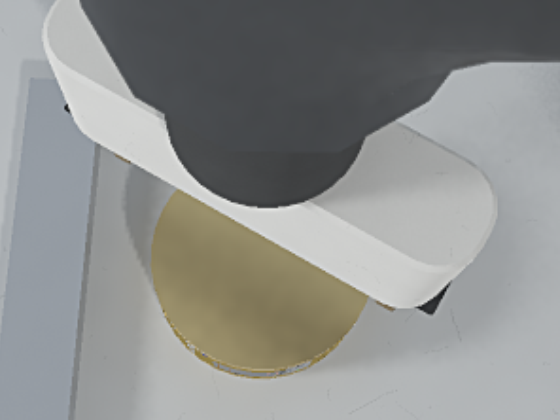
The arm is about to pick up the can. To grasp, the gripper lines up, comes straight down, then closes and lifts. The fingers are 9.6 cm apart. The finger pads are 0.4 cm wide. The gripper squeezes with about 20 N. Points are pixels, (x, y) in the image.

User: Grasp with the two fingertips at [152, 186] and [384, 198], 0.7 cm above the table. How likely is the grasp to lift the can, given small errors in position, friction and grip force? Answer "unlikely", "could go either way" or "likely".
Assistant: unlikely
